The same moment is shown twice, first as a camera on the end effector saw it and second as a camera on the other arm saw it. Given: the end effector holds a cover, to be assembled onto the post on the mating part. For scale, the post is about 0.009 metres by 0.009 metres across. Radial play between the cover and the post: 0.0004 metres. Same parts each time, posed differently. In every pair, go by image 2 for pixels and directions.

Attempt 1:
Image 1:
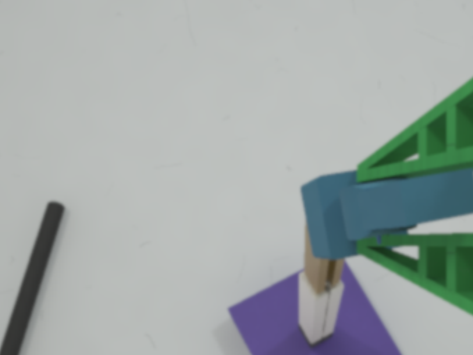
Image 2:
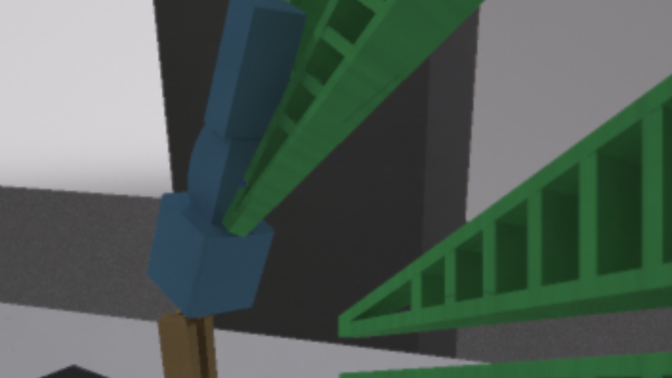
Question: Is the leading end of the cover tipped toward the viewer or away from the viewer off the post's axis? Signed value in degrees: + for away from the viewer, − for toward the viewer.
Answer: 15

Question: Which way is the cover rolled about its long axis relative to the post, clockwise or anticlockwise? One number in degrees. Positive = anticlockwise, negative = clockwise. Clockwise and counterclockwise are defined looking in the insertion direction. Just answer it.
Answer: -16

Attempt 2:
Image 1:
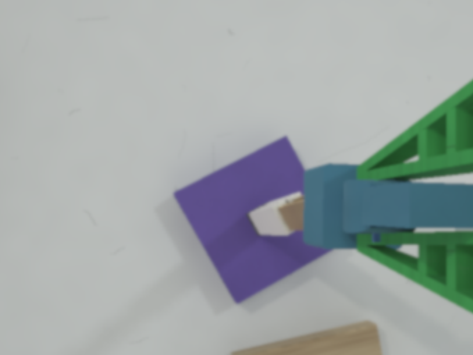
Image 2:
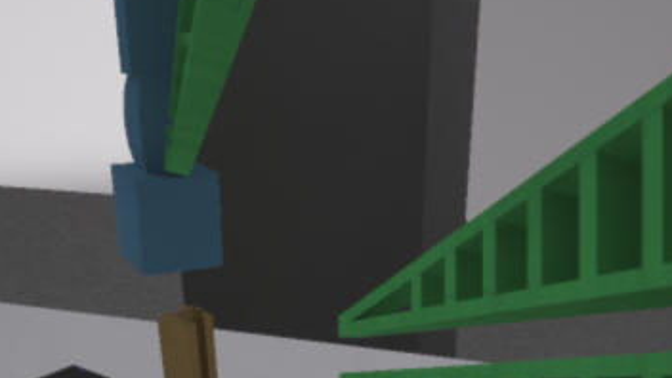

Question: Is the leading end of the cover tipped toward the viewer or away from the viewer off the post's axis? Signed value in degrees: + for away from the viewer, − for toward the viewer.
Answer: 2

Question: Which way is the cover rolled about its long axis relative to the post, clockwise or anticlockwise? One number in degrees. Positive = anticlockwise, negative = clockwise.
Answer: -29

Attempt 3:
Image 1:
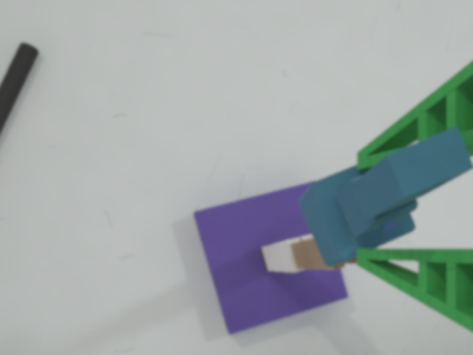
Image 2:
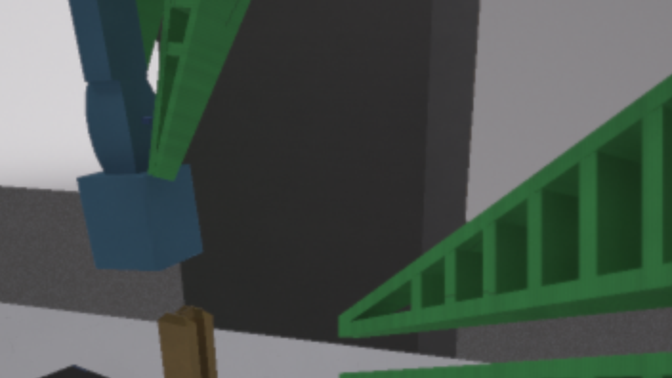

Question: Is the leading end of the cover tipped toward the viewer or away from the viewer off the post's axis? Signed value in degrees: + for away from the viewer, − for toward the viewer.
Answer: -3

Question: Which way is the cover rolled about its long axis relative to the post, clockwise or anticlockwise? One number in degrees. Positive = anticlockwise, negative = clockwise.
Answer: 7
